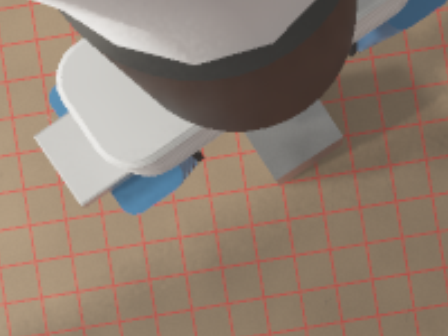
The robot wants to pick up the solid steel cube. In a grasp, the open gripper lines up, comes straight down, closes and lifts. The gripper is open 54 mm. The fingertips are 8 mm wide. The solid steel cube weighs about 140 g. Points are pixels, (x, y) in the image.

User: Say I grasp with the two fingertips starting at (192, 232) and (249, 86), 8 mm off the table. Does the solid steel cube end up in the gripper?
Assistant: No
